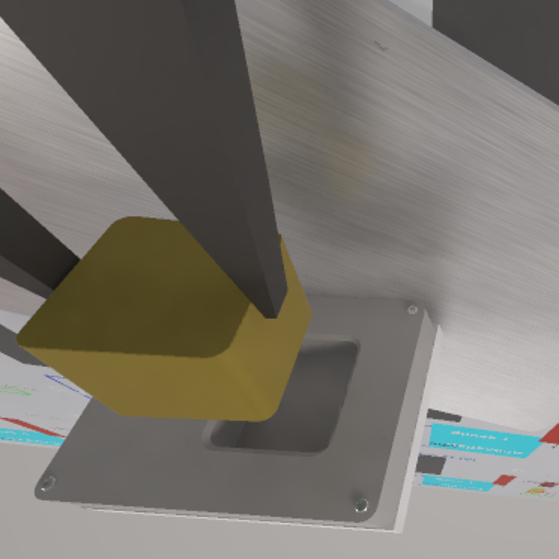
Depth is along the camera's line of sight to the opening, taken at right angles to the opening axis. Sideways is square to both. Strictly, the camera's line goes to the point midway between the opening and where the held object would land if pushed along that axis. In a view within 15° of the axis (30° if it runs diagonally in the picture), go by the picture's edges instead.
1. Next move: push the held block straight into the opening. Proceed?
Not yet. Swing the held block's rear end 11 degrees down in the image and 6 degrees away from the camera, pivoting on its leading end. Turn it 5 degrees clockwise, as seen from its rear end. Move the held block 2 mm up in the image and 2 mm toward the camera. Then push it straight in.
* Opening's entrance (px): (285, 388)
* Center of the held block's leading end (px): (224, 354)
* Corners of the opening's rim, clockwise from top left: (253, 334), (359, 339), (323, 452), (201, 444)
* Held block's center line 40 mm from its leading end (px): (168, 281)
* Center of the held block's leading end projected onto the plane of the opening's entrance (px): (277, 390)
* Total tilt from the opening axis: 12 degrees
